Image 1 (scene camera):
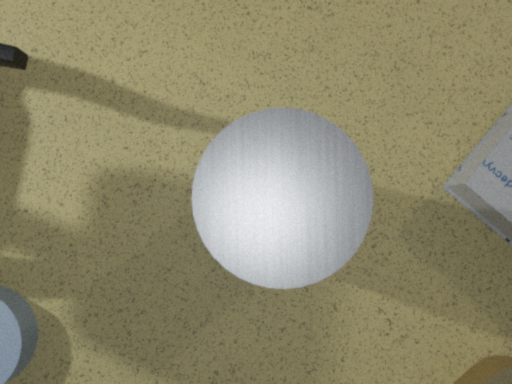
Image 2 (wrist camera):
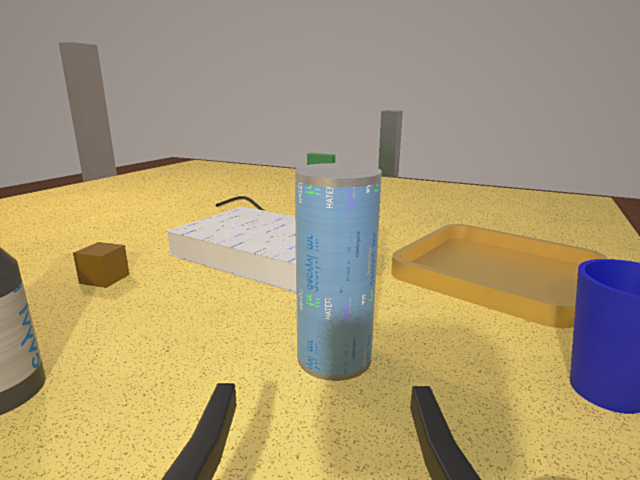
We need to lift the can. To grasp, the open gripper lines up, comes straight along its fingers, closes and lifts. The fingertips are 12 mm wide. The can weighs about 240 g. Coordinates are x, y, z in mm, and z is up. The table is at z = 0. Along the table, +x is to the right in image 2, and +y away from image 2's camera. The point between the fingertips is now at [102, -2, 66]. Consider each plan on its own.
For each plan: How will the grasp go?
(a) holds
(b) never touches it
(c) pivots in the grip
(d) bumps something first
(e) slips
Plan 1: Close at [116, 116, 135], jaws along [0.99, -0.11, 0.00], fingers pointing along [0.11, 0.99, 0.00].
a
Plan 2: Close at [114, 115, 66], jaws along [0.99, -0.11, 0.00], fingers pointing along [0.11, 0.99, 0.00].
a
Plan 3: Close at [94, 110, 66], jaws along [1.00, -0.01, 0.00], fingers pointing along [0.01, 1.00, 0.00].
d
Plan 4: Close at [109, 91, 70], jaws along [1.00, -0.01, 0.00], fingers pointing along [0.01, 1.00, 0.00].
b
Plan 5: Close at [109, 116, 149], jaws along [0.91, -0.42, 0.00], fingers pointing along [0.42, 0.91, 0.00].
b
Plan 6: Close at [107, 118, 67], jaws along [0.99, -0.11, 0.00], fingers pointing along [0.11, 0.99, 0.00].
a
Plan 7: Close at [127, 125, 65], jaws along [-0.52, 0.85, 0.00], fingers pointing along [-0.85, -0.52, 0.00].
e
